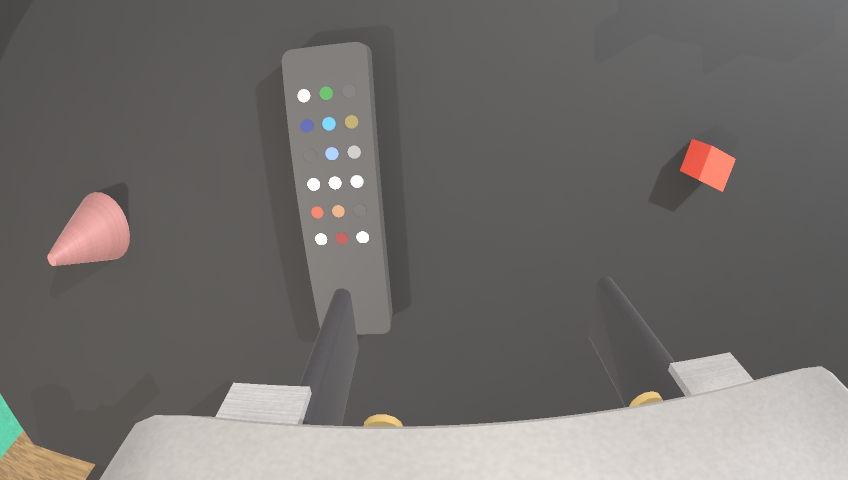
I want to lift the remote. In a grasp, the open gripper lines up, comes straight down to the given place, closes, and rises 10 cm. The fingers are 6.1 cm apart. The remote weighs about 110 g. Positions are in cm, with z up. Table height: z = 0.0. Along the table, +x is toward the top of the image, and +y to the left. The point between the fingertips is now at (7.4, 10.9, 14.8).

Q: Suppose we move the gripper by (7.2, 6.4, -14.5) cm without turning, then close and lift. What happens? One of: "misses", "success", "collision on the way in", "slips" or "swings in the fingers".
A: success

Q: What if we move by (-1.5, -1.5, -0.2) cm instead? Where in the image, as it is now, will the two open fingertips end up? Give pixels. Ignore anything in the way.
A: (416, 365) and (628, 349)

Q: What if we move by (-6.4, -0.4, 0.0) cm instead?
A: (383, 475) and (561, 464)

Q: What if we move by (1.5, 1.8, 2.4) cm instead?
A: (242, 321) and (563, 311)

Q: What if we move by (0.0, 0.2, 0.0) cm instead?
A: (348, 321) and (587, 309)
